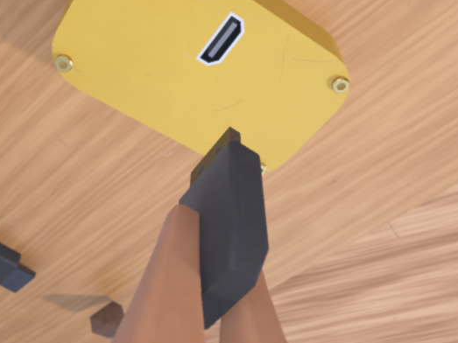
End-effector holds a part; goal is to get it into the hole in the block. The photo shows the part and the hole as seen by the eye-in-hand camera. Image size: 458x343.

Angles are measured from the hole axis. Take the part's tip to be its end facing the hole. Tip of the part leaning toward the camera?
No
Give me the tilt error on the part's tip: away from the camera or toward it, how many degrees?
Away from the camera, 6°
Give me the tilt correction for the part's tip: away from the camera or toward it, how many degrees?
Toward the camera, 6°
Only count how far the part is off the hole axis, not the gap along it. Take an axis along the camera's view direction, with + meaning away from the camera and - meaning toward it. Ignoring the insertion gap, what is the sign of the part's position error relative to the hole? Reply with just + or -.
+
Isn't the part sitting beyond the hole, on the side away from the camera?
Yes
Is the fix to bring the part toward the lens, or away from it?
Toward the lens, 4 mm.
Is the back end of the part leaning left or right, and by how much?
Left, 2°
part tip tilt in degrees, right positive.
2
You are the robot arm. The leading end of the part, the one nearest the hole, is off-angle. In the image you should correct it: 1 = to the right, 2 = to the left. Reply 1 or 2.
2
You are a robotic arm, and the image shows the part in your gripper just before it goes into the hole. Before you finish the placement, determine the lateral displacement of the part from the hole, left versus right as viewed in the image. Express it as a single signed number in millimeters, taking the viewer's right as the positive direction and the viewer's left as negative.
-3 mm
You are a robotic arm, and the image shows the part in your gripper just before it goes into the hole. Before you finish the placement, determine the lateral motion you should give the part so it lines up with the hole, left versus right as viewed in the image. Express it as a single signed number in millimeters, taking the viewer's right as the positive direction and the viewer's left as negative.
+3 mm
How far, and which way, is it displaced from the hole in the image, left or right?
3 mm left
